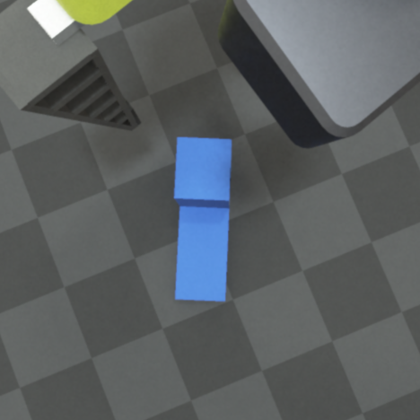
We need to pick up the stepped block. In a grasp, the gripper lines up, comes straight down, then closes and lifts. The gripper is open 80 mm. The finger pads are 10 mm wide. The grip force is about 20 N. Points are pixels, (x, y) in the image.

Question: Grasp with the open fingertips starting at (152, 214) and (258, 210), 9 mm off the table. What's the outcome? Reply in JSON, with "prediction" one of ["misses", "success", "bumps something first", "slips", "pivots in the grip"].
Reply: {"prediction": "success"}
